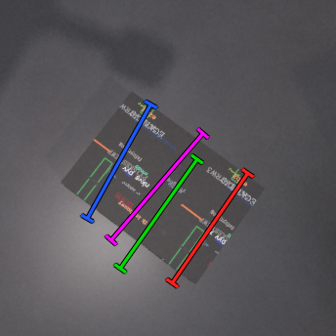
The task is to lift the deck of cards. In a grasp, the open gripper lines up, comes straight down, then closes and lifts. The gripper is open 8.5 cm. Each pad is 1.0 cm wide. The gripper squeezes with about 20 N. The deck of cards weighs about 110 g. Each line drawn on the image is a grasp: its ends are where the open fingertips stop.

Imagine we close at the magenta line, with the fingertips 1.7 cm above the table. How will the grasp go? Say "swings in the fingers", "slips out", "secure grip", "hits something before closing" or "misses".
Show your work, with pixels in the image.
Open fingertips: (111, 240) and (203, 133)
Way in: clear.
The fingers overlap it by 0.3 cm from their tips.
Width at the pads: 6.9 cm
Once gripped, the pads press on it head-on.
Weight: about 110 g
Center of mass: (160, 187), 0.2 cm horizontally from the middle of where it's gripped
The pads can hold that.
Answer: secure grip
